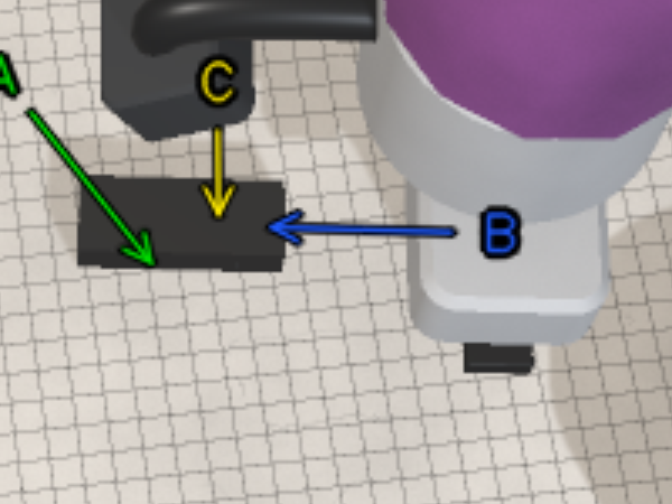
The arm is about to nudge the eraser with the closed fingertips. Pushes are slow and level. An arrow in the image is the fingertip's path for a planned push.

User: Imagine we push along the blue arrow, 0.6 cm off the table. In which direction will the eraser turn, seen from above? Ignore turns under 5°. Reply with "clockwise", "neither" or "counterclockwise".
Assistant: neither
